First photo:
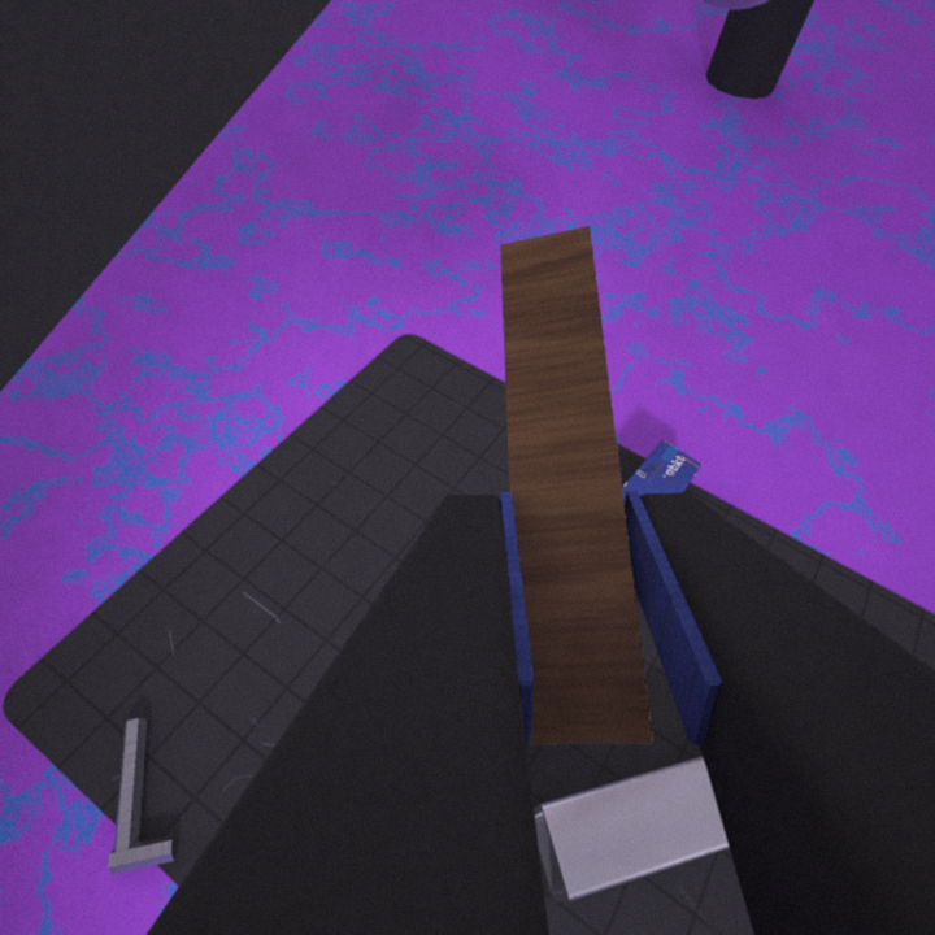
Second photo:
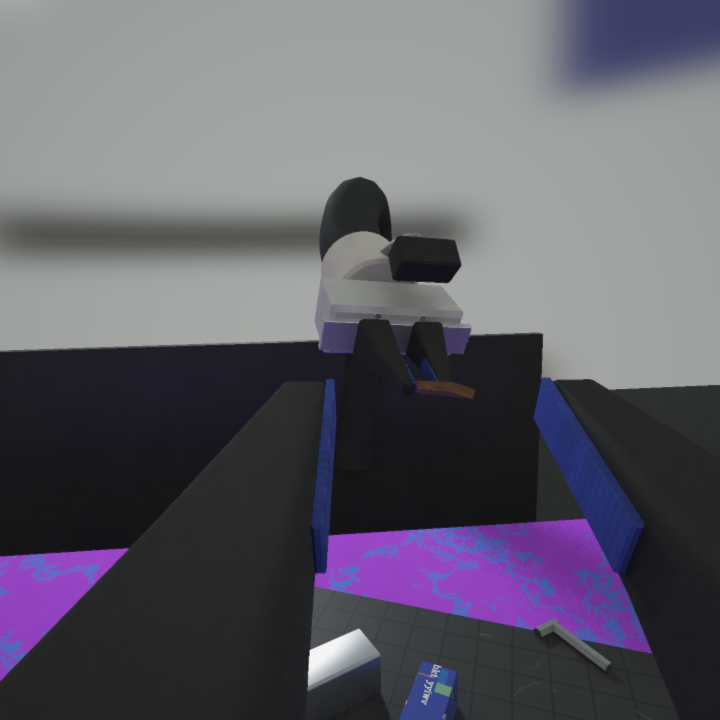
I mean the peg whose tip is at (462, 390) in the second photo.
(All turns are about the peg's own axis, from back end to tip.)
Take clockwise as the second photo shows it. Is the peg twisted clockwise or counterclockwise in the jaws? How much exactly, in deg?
15° clockwise
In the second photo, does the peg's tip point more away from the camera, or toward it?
Toward
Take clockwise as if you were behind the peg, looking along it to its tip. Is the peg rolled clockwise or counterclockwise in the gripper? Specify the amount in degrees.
15° counterclockwise
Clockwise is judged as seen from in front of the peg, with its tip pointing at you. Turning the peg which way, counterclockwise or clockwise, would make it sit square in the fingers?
Counterclockwise
